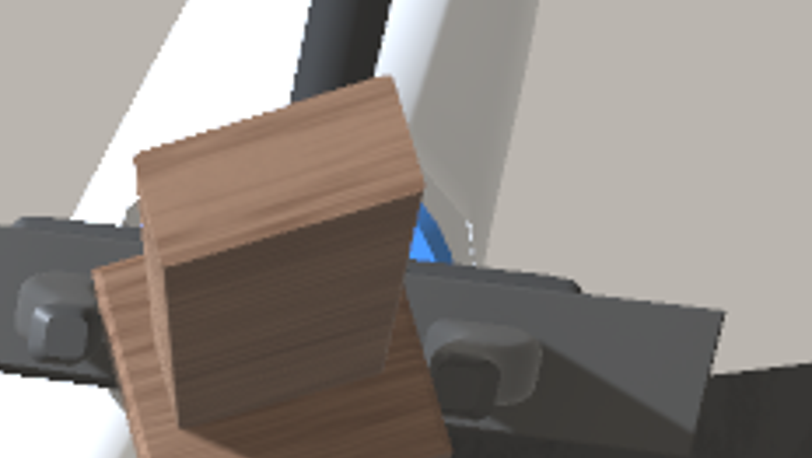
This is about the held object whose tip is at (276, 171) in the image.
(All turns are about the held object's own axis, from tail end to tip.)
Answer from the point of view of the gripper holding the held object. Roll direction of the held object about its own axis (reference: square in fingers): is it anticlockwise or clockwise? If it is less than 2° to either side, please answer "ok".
Clockwise
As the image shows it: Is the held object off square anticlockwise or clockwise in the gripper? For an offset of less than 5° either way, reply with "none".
Anticlockwise
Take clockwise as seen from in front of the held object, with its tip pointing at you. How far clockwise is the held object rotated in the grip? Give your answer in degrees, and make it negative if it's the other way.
-25
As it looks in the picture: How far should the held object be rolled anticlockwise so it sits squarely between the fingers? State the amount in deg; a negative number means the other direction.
-25
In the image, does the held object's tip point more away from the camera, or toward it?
Toward
